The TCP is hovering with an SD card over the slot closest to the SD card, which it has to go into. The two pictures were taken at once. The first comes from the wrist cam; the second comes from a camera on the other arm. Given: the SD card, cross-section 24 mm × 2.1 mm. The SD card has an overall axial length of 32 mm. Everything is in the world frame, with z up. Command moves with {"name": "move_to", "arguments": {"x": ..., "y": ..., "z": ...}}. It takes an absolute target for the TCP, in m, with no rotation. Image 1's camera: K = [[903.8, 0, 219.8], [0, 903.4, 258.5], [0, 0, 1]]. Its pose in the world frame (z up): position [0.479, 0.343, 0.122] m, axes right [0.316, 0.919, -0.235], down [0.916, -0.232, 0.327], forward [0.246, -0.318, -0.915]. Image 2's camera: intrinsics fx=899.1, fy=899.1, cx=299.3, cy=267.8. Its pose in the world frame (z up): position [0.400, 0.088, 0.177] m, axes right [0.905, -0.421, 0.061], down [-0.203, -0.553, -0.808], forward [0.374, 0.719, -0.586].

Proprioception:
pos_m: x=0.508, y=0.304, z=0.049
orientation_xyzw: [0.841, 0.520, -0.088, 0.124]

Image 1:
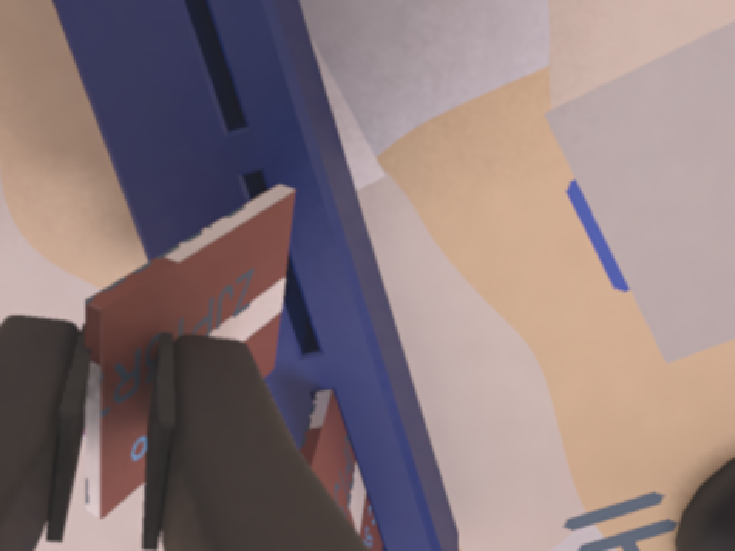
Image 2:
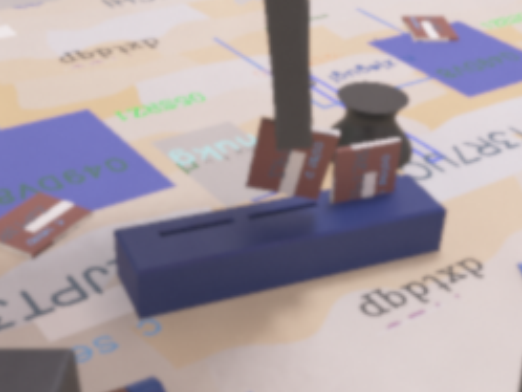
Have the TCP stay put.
{"name": "move_to", "arguments": {"x": 0.508, "y": 0.304, "z": 0.049}}
